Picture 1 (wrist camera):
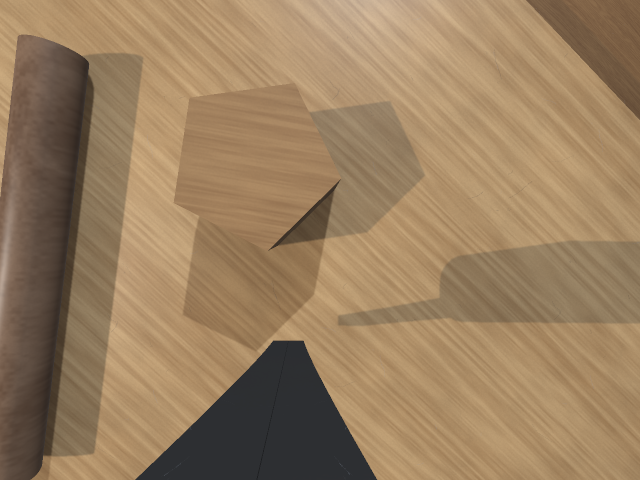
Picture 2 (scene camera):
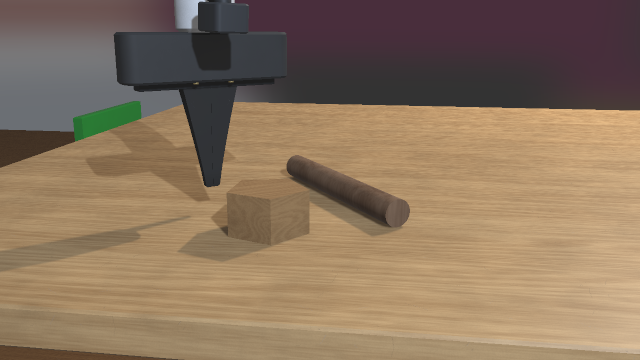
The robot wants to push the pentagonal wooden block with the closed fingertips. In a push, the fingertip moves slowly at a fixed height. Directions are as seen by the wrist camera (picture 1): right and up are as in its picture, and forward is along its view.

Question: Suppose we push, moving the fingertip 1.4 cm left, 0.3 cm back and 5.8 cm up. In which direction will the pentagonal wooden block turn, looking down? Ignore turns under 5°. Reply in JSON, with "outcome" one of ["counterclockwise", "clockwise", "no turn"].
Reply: {"outcome": "no turn"}

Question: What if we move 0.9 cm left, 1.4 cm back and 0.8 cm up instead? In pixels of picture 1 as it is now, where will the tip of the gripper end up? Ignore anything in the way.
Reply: [263, 338]

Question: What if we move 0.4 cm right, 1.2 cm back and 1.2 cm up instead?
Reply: [295, 327]

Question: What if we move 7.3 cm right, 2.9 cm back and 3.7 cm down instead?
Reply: [480, 474]
